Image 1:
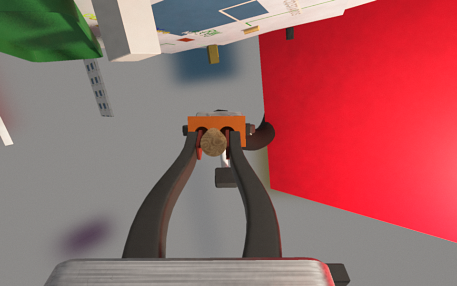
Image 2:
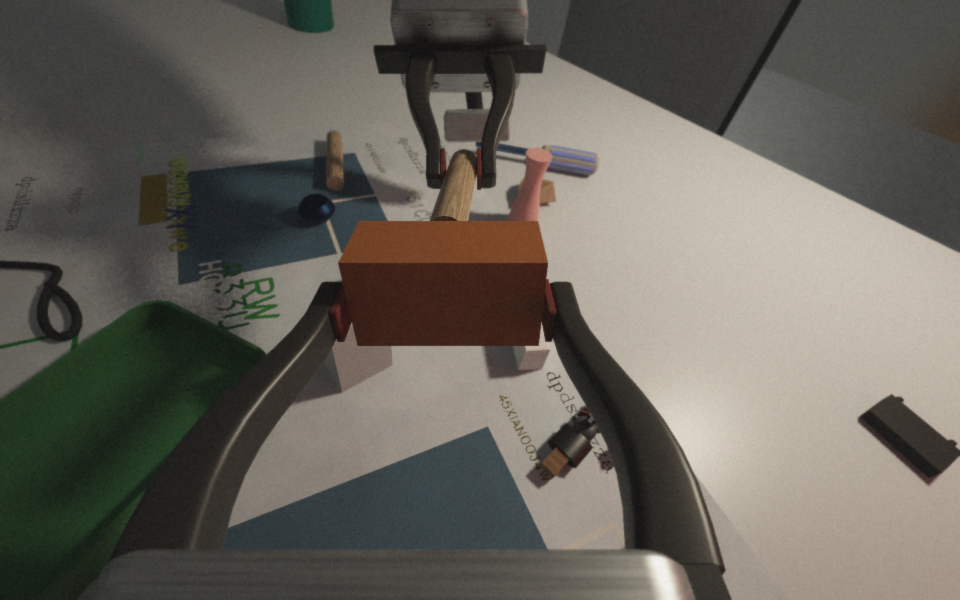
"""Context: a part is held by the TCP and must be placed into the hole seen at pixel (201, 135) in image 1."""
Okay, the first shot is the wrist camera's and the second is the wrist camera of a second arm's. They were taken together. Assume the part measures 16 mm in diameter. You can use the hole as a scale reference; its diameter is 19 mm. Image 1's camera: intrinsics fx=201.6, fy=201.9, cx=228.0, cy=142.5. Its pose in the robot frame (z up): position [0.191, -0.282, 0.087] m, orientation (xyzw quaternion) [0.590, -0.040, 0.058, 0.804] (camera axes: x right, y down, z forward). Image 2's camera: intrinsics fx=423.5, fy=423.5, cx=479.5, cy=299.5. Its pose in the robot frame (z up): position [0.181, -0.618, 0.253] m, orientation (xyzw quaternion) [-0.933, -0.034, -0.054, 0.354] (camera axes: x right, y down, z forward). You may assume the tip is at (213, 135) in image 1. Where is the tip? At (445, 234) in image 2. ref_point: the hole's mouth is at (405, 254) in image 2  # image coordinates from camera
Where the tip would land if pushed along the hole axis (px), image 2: (442, 255)
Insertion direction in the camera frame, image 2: [0.00, 0.60, -0.80]
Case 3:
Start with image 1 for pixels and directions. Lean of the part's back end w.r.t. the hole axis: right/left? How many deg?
Right, 3 deg
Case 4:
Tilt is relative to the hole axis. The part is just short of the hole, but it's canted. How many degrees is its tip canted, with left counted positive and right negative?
+3°
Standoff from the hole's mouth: 16.9 mm
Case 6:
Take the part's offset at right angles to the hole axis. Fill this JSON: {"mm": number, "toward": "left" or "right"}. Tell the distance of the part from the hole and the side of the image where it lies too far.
{"mm": 14.2, "toward": "right"}
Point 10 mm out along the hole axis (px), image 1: (200, 135)
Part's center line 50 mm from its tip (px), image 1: (213, 139)
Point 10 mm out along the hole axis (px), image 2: (408, 241)
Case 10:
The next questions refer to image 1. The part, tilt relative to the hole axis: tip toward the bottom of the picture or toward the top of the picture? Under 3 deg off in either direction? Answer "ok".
ok
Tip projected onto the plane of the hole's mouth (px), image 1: (214, 134)
